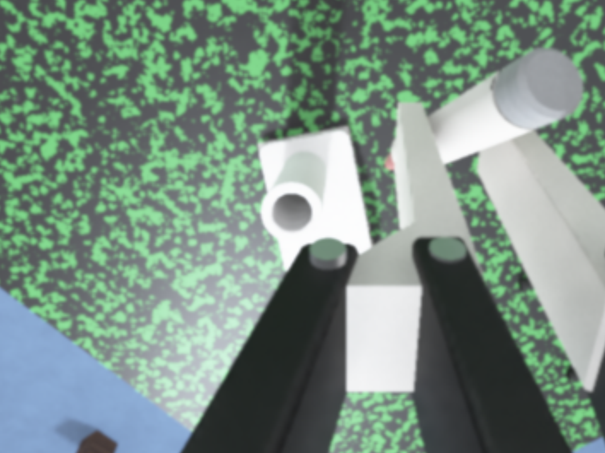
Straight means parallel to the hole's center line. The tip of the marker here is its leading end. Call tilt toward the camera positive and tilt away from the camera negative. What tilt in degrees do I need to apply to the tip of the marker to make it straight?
+23°
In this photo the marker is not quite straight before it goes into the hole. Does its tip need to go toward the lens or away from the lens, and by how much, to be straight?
Toward the lens, 23°
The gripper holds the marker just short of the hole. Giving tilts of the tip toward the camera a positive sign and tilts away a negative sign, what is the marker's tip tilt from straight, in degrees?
-23°
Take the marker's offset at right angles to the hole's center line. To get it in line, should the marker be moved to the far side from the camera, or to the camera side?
To the far side from the camera, 19.9 mm.
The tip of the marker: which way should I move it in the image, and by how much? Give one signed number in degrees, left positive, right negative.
-12°
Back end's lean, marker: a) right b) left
a
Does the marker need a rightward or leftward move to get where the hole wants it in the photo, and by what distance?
Leftward, 30.0 mm
